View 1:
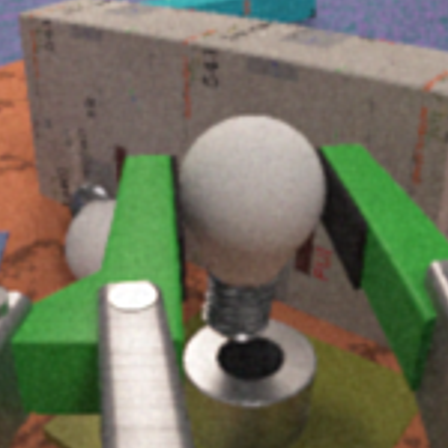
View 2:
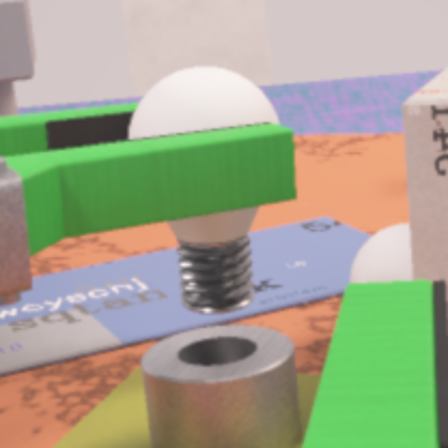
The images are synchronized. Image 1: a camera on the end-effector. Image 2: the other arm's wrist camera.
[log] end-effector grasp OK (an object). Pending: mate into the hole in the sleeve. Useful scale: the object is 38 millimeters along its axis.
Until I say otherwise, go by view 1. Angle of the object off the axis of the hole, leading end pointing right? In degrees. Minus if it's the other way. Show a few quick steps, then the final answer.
Leading end at (236, 320)
30 mm back along its center line: (253, 168)
If it were straight, that would be at (241, 169)
The difference has a component of 12.1 px right
At about 6.36 px/mm, that's 12.1 / 6.36 = 1.9 mm
Its back end leans asin(1.9 / 30) = 4° that way, so its leading end points left
So: -4
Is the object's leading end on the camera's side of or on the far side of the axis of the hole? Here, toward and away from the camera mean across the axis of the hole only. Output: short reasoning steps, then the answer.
View 1: leading end at (236, 320), hole at (250, 356)
View 2: leading end at (218, 301), hole at (217, 350)
Let g be the gap along the axis, d the offset away from view 1's camera, and s the offset to the right in view 1
s ≈ -2.8 mm
In view 1 it looks 6.4 mm out along the axis: 0.75 g + 0.67 d + 0.01 s = 6.4
In view 2 it looks 0.9 mm across the axis (right is positive): 0.98 d + 0.19 s = 0.9
Solving: g = 7.3 mm, d = 1.5 mm
So: Far side
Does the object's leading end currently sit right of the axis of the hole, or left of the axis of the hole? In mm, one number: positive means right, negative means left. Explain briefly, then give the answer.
Leading end at (236, 320), hole at (250, 356)
Gap along the axis ≈ 7.2 mm
Pushed straight in, it lands at (235, 350)
Its miss has a component of 15.4 px left
Scale that way ≈ 5.44 px/mm
Offset = 15.4 / 5.44 = 2.8 mm
So: -2.8
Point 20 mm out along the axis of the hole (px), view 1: (255, 266)
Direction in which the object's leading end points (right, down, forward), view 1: [0.02, 0.93, 0.36]
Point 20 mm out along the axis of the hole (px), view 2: (204, 230)
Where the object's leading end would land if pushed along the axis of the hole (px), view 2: (222, 343)
